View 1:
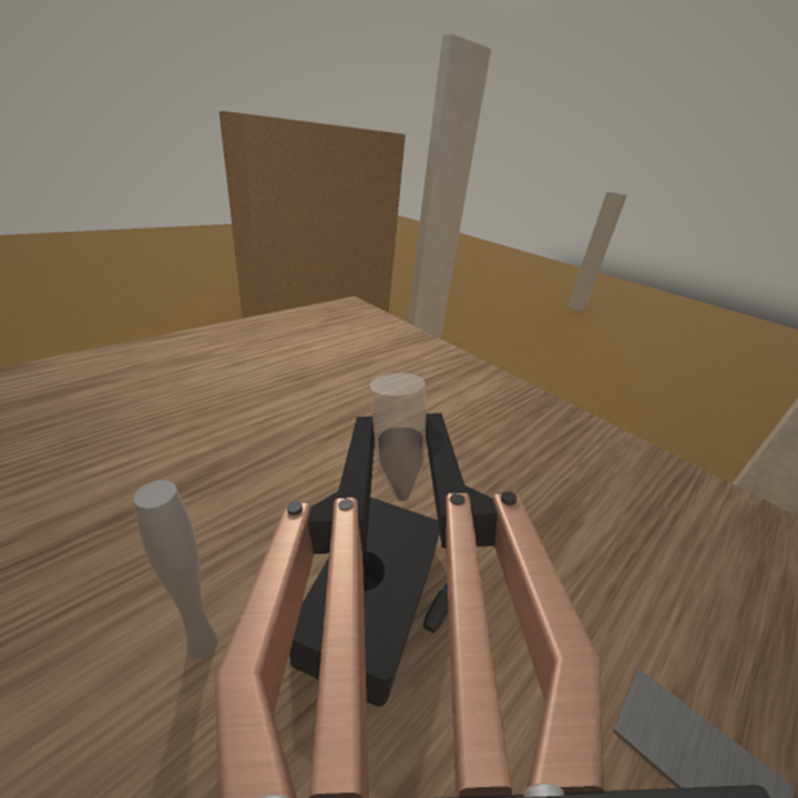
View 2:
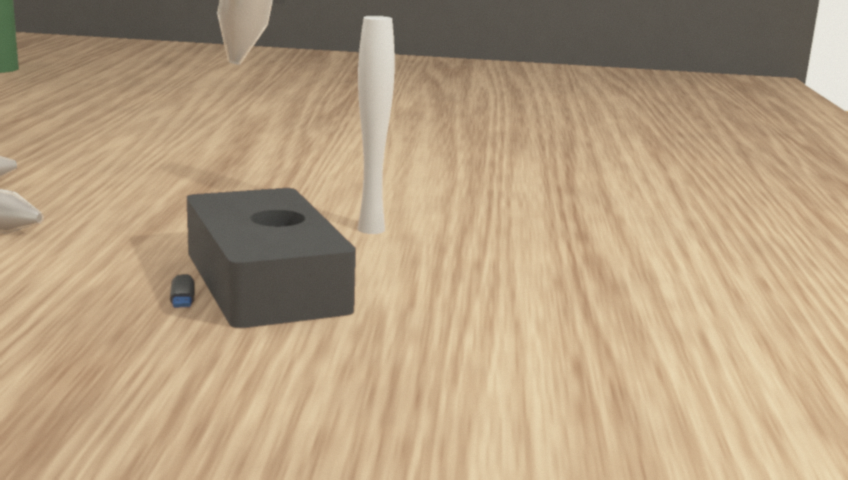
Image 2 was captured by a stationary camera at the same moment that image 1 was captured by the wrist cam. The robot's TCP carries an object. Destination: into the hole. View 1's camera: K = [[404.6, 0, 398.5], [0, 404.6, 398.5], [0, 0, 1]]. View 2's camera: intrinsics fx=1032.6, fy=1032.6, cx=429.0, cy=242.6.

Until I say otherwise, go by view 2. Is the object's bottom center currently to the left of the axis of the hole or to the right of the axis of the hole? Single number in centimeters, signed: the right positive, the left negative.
-1.97
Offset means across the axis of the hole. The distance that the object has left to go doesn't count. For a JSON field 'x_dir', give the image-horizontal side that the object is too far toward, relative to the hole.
left
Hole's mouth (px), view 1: (362, 570)
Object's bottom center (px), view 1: (403, 498)
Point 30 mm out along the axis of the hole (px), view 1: (365, 537)
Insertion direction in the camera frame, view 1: [-0.10, 0.83, 0.54]
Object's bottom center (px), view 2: (234, 62)
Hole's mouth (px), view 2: (277, 218)
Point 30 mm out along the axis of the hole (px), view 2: (277, 157)
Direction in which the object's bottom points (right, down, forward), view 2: [-0.25, 0.92, 0.32]
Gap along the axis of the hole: 7.44 cm
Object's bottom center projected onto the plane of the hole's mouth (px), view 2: (236, 217)
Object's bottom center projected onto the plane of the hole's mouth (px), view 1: (389, 590)
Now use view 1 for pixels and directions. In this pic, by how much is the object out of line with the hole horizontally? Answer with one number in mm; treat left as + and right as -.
-16.5 mm
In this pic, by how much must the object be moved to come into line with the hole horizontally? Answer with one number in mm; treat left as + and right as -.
+16.5 mm
